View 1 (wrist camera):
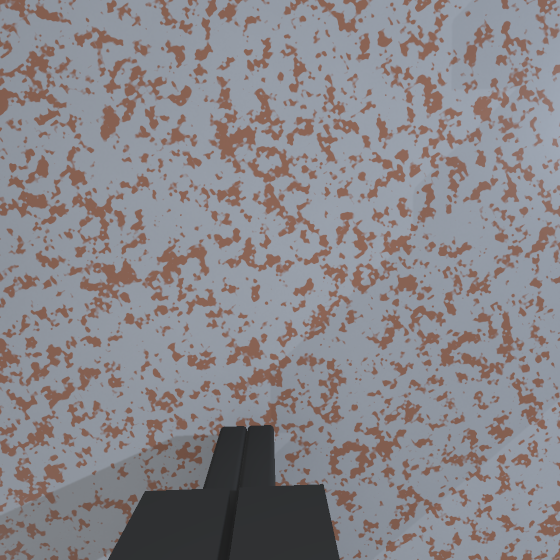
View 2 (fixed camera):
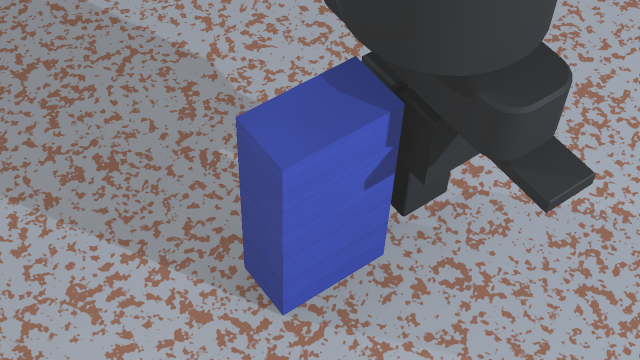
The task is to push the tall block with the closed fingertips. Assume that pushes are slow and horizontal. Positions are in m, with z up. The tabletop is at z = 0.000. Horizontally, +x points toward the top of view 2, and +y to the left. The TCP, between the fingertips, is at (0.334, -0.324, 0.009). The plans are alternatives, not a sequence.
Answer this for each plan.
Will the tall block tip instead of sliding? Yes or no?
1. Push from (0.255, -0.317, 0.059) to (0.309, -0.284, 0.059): Yes
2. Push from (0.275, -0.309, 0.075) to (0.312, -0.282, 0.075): Yes
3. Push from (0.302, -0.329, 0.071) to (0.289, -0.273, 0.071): Yes
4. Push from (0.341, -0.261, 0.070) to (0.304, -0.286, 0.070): Yes
